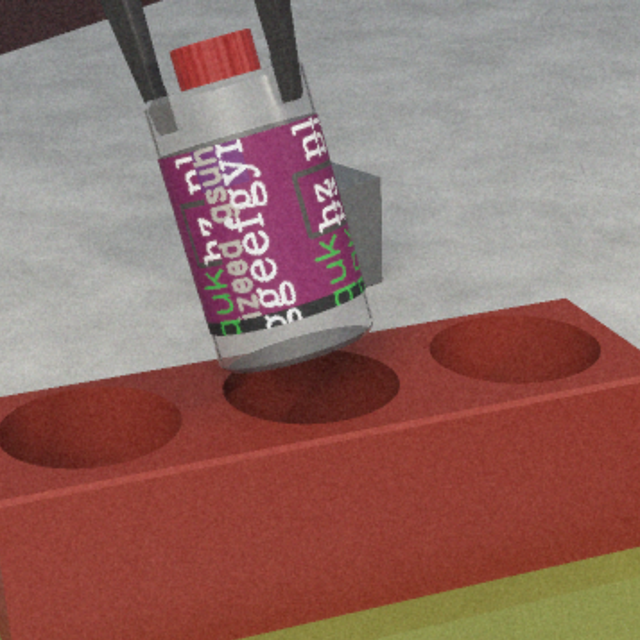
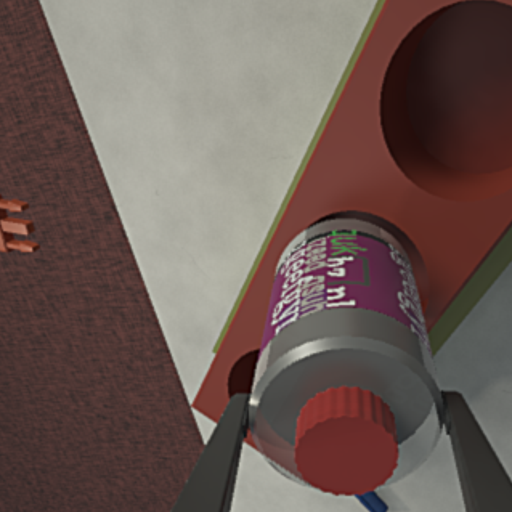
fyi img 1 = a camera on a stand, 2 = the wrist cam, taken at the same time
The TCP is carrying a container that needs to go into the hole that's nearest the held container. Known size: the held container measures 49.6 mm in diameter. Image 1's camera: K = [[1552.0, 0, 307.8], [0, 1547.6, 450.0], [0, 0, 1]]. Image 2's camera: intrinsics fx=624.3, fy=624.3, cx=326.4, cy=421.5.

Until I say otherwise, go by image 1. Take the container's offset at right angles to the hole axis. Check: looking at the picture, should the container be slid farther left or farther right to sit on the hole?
Farther right

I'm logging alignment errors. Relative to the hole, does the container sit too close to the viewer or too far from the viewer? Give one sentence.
It sits too close to the viewer.

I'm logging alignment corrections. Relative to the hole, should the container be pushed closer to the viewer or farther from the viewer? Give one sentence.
It should be pushed farther from the viewer.

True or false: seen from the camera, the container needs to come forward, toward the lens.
False

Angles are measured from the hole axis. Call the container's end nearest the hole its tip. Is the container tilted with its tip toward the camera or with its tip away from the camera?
It's tilted 13° with its tip toward the camera.

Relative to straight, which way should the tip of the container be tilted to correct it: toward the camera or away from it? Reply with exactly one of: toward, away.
away

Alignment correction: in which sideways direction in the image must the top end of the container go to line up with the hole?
Right
